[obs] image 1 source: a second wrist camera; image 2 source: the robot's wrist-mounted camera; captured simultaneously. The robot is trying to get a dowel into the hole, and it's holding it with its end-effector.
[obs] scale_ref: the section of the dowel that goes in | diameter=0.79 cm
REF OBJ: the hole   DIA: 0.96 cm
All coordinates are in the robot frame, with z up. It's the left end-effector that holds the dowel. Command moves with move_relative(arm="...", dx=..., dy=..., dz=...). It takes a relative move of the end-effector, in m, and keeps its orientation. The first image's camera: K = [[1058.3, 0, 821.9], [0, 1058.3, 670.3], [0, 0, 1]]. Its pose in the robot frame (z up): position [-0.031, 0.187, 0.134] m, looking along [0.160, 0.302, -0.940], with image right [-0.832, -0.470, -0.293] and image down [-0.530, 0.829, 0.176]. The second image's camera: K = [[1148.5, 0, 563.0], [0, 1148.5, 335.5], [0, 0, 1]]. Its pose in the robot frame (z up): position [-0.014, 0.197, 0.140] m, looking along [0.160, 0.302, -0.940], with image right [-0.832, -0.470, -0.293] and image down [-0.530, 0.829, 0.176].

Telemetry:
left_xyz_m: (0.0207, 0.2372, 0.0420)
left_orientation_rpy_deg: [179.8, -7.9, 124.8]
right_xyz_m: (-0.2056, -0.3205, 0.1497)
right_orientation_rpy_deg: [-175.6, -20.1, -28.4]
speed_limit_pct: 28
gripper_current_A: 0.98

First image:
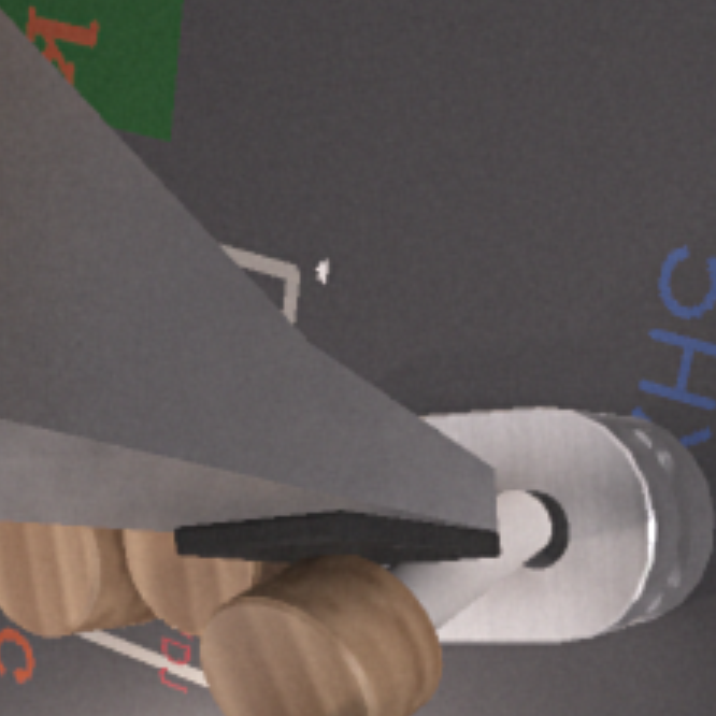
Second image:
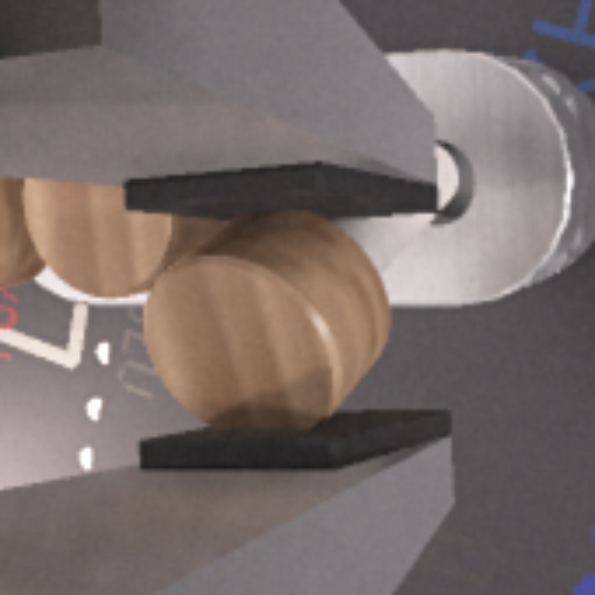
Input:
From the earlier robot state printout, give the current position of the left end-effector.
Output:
(0.0207, 0.2372, 0.0420)
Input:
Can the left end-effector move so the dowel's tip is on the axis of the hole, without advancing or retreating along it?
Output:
move_relative(arm="left", dx=-0.0008, dy=0.0009, dz=0.0000)
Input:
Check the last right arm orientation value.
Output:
[-175.6, -20.1, -28.4]
